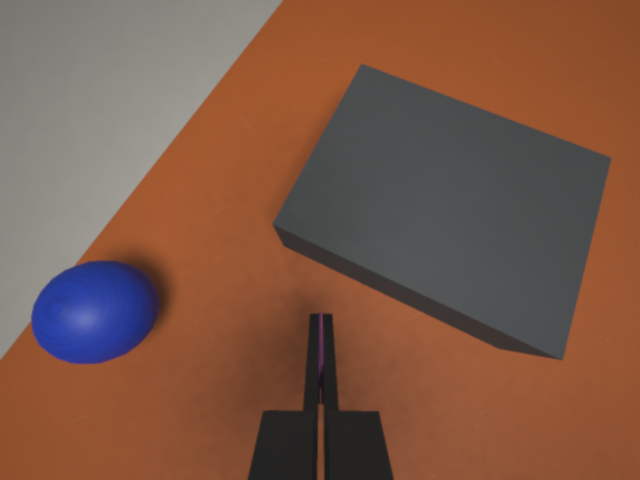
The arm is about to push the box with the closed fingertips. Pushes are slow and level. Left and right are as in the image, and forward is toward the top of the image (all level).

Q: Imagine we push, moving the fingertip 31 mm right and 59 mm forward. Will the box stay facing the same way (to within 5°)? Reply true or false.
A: false
